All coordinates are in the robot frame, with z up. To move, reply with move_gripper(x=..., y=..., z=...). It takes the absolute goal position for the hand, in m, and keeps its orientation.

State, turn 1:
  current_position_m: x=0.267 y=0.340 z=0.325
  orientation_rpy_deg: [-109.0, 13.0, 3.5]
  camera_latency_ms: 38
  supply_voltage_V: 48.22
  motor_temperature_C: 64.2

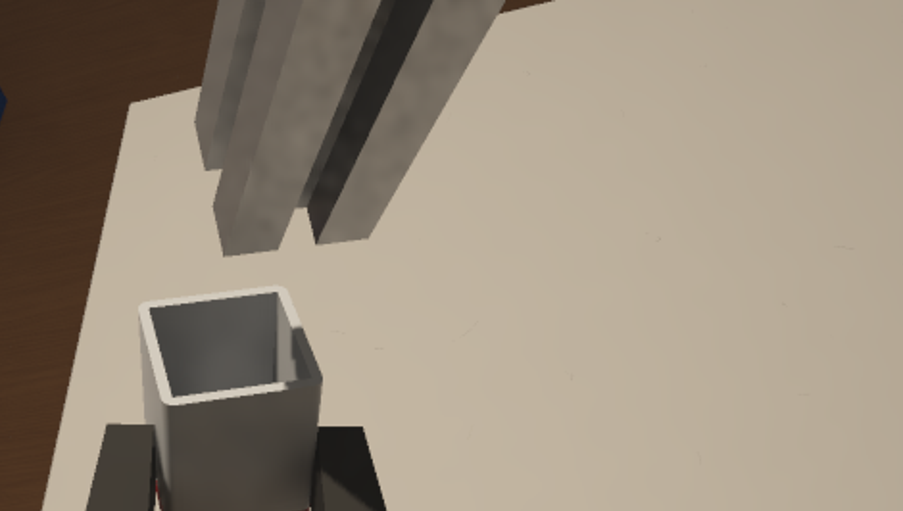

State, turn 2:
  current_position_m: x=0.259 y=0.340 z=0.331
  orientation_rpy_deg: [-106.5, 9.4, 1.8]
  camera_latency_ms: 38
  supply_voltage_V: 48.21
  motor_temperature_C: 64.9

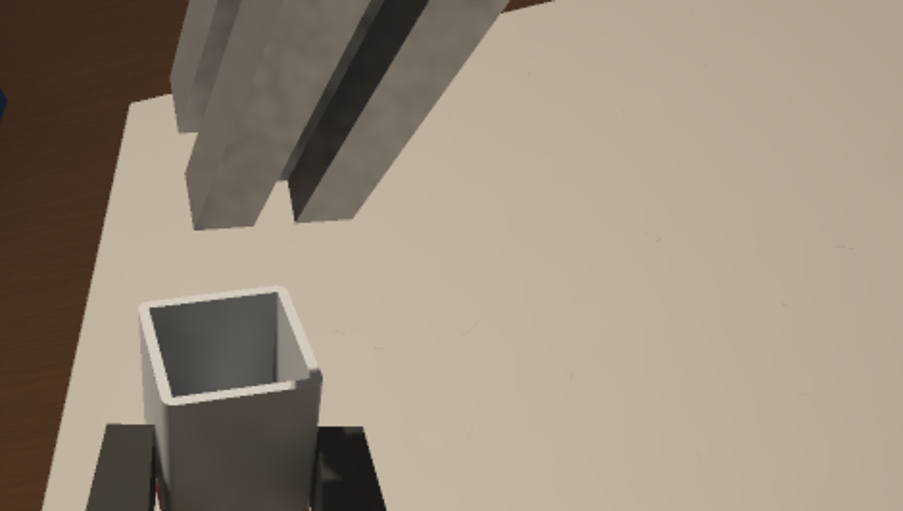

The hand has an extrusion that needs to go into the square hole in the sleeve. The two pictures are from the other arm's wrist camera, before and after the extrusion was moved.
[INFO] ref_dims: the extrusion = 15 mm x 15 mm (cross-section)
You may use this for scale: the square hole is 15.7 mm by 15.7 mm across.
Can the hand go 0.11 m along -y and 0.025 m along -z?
move_gripper(x=0.259, y=0.230, z=0.306)
